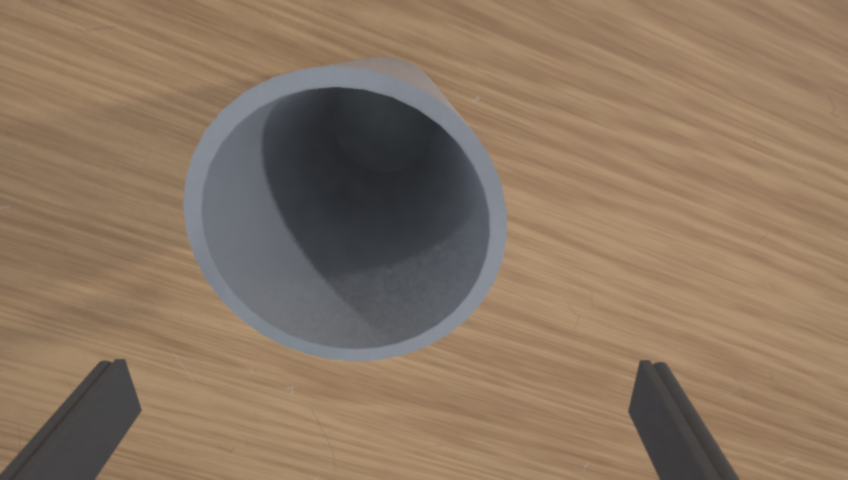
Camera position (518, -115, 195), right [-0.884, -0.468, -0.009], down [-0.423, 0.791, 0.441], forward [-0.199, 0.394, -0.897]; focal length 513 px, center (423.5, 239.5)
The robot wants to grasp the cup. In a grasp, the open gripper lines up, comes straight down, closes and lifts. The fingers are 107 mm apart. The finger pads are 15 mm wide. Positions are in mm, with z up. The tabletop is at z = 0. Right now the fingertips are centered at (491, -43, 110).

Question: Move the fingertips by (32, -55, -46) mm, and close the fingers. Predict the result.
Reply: It slips out as the fingers close.
